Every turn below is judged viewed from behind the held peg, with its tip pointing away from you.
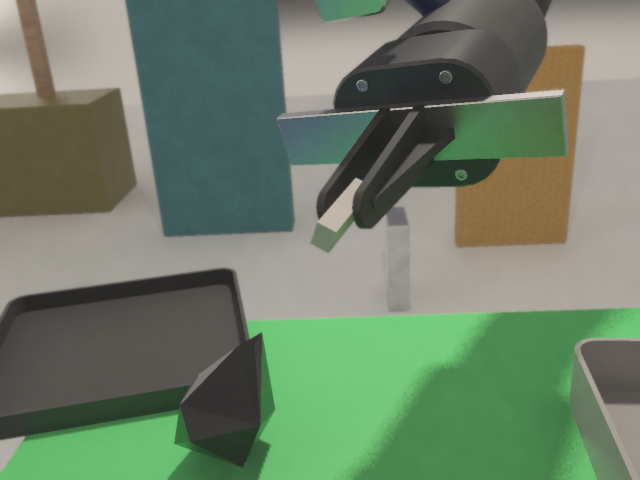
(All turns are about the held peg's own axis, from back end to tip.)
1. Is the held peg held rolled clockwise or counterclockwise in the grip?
Counterclockwise
